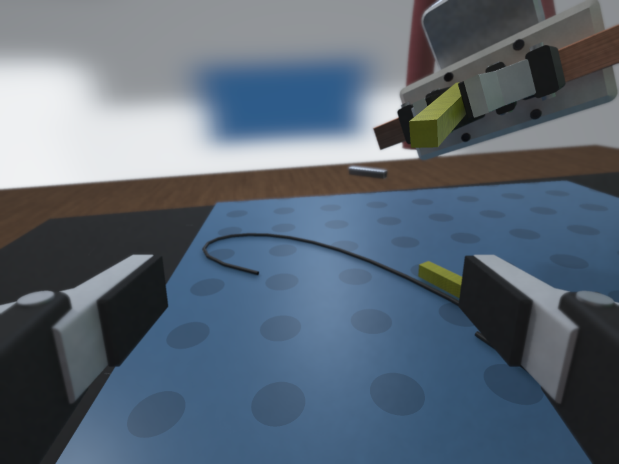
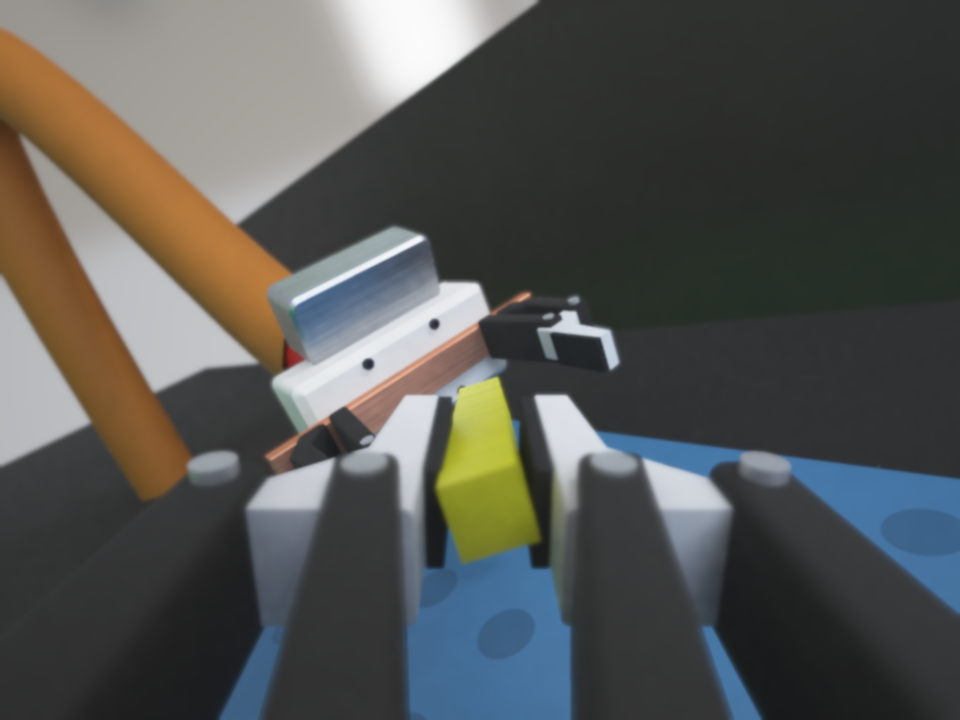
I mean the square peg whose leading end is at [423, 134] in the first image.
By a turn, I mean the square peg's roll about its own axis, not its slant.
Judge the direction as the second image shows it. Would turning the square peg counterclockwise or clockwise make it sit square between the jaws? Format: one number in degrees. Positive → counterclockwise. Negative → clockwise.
-18
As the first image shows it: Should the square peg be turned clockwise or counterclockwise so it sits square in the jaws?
Counterclockwise
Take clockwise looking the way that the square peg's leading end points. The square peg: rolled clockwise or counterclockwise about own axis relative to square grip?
Counterclockwise
